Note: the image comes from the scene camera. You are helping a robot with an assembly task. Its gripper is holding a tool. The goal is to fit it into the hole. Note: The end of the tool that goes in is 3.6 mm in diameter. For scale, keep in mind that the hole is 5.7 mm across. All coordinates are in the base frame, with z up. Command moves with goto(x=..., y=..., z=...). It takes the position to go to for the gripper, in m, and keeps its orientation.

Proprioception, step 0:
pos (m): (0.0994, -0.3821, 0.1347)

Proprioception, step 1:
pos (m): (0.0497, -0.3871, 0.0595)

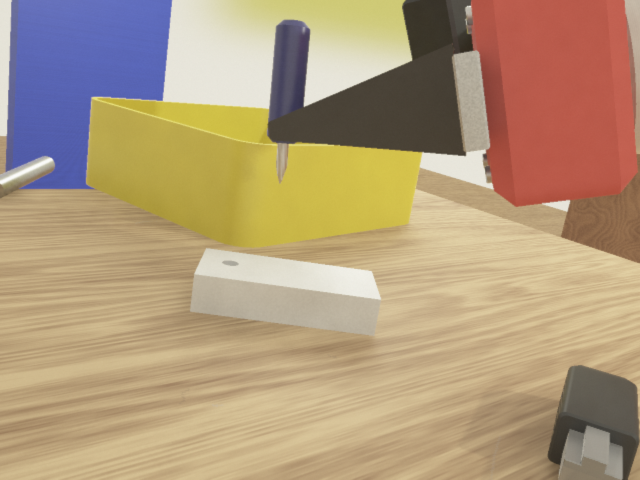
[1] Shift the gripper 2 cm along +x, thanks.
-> goto(x=0.0697, y=-0.3871, z=0.0595)
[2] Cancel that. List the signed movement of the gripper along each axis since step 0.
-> (-0.0497, -0.0050, -0.0752)
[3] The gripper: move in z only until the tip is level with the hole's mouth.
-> goto(x=0.0497, y=-0.3871, z=0.0297)
